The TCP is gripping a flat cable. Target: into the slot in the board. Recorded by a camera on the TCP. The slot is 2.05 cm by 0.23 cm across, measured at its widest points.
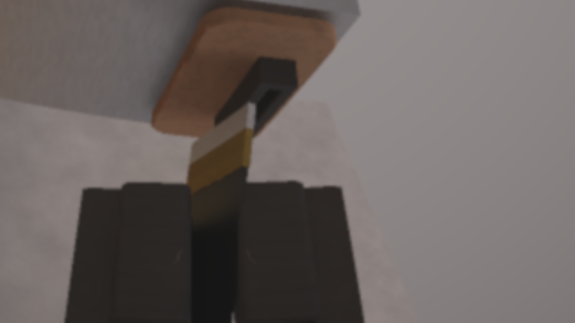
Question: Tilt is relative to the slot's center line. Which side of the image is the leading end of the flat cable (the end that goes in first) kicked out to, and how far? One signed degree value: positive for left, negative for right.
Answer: -7°

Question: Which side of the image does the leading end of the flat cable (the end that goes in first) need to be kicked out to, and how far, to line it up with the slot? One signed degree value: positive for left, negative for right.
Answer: 7°

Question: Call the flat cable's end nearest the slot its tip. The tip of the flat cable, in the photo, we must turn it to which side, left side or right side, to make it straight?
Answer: left

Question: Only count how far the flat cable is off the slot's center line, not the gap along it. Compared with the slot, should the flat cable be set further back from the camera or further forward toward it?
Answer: Further back

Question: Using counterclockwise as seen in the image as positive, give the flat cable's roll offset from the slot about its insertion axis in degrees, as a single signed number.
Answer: -10

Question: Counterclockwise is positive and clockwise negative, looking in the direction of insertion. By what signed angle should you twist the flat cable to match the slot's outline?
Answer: +10°

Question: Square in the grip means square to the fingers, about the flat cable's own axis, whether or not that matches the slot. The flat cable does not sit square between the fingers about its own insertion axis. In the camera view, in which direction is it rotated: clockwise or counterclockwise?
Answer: Clockwise

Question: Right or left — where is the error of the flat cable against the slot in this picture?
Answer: Left

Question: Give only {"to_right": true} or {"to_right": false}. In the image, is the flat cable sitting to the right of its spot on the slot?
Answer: {"to_right": false}

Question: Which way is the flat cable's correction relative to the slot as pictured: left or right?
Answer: Right
